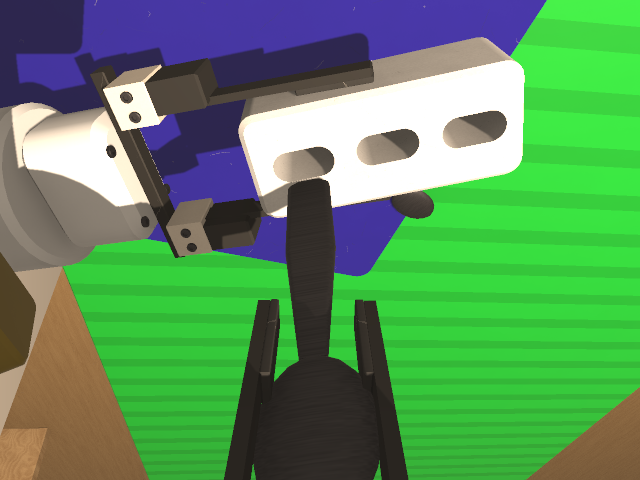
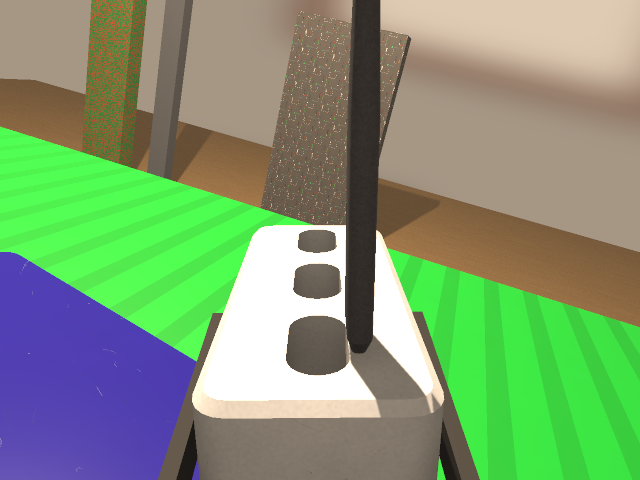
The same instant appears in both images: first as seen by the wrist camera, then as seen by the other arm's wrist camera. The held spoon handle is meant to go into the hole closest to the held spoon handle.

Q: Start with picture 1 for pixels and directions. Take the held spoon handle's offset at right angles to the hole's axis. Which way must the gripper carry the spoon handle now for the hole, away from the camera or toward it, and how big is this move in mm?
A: Toward the camera, 8 mm.

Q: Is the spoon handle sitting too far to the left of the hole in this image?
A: No

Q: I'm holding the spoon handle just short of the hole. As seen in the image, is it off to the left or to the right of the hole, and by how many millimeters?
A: To the right, 2 mm

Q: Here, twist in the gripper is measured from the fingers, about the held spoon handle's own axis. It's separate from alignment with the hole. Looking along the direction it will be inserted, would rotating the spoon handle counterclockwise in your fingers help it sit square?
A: No

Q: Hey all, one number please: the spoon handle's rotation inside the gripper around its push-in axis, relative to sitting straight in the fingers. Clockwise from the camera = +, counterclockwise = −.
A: -11°

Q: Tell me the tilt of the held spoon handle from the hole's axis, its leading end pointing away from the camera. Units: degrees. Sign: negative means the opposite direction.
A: 0

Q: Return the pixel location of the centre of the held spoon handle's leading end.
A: x=308, y=183

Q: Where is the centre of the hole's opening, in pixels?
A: x=303, y=164

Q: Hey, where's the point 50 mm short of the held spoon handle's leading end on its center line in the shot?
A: x=310, y=258

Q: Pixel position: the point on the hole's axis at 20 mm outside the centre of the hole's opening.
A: x=304, y=189

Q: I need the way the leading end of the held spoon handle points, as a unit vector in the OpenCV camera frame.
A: [-0.03, -0.57, 0.82]

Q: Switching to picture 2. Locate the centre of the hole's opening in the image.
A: x=317, y=342

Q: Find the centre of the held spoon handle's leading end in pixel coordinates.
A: x=357, y=341

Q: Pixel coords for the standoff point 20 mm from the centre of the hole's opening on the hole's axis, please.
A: x=317, y=251

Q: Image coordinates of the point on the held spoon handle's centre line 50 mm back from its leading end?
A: x=363, y=88

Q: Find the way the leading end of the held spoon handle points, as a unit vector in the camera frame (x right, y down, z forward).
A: [0.00, 0.95, 0.33]

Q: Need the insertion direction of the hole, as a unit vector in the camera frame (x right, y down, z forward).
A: [0.00, 0.95, 0.33]

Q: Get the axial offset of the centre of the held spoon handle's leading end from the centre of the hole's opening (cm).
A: 0.0 cm

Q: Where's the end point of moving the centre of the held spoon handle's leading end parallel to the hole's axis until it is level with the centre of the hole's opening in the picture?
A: x=357, y=341

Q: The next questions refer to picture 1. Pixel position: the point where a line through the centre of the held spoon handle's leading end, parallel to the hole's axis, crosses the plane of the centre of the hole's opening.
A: x=308, y=183
